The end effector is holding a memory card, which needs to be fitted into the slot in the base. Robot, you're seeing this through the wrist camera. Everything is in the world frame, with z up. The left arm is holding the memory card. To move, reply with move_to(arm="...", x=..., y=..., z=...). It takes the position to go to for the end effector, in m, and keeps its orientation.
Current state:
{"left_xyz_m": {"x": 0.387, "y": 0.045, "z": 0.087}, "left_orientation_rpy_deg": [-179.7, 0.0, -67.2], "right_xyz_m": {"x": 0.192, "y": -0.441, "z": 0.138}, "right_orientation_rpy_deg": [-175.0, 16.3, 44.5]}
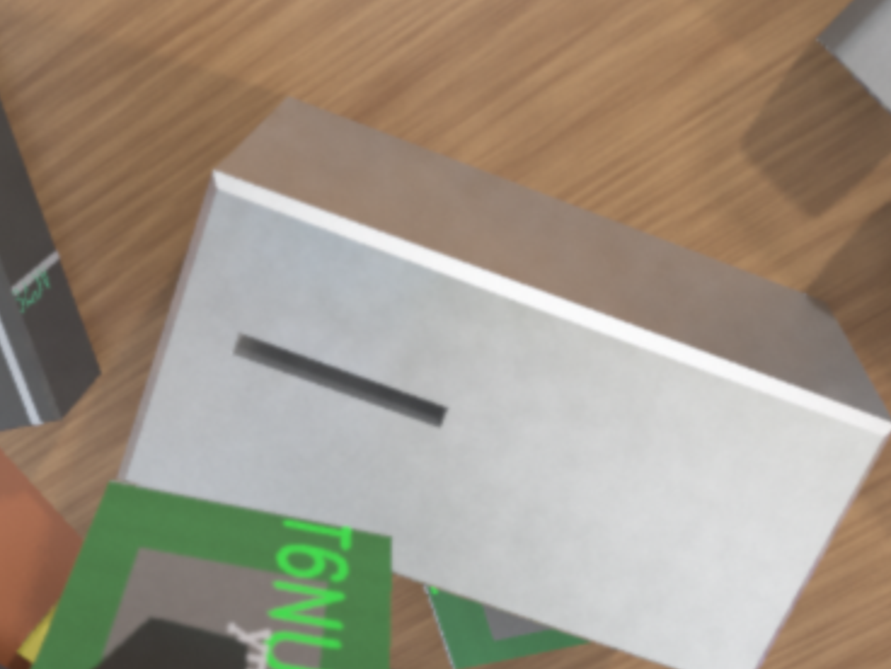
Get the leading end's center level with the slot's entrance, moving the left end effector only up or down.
move_to(arm="left", x=0.387, y=0.045, z=0.055)
